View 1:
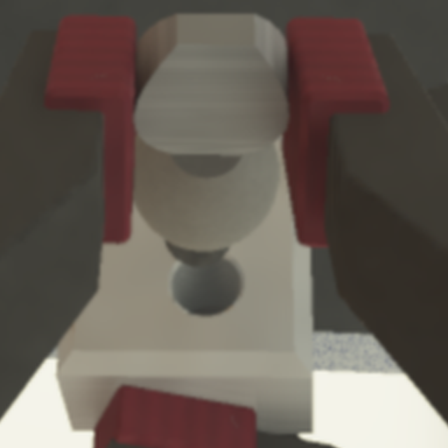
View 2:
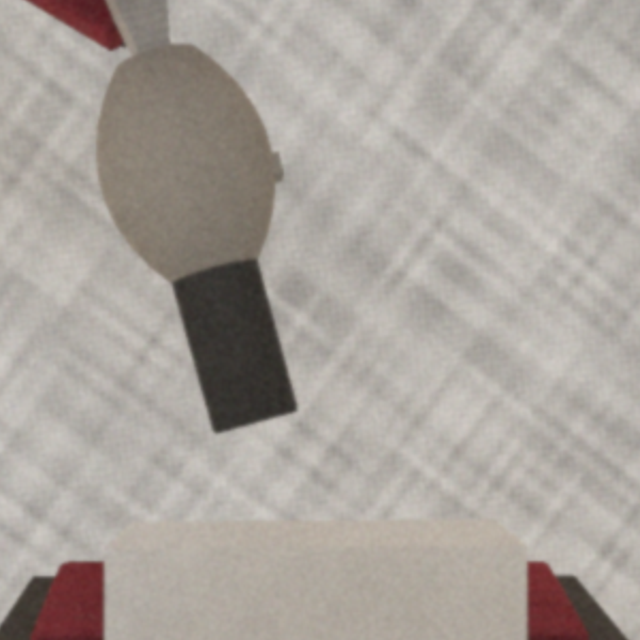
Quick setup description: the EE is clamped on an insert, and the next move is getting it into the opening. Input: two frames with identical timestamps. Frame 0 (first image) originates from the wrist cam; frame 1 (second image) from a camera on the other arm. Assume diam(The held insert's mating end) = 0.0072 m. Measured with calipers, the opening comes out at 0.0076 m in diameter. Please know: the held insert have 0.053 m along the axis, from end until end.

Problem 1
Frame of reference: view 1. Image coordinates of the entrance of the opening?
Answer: (206, 282)
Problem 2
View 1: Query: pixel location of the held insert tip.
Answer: (198, 234)
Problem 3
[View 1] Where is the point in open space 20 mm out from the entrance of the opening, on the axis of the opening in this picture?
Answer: (195, 181)
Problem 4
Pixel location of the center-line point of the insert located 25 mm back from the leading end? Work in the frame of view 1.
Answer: (204, 157)
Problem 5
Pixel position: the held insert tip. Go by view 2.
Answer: (256, 423)
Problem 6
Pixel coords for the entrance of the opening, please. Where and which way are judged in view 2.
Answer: (242, 523)
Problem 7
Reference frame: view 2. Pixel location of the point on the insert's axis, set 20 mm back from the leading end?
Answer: (189, 179)
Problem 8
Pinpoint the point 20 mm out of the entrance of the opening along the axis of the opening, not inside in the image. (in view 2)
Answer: (241, 275)
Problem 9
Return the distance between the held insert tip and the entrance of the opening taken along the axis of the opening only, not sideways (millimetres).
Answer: 8.1
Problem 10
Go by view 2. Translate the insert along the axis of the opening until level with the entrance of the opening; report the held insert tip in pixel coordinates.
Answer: (257, 523)
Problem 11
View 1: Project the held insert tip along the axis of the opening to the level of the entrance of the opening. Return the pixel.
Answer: (202, 273)
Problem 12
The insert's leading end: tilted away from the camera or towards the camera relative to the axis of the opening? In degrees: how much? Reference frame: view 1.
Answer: 15.8 degrees away
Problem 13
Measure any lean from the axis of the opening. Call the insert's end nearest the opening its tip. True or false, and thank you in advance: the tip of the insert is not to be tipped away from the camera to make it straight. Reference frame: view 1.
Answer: True
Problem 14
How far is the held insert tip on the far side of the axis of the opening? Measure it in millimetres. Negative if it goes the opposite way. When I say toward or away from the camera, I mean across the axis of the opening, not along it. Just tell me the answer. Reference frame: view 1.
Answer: 1.2
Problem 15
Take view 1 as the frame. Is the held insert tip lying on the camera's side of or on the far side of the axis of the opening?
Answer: Far side
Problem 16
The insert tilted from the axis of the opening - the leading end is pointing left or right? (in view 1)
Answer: Left
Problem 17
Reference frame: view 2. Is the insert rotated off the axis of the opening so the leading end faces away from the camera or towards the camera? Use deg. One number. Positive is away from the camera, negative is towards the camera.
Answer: 5.3
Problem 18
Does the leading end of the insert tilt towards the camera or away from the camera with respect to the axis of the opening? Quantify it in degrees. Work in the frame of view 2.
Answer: 5.3 degrees away
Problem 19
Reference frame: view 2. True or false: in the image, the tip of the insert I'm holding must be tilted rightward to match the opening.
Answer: False
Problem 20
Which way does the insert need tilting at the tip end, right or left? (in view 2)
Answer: Left
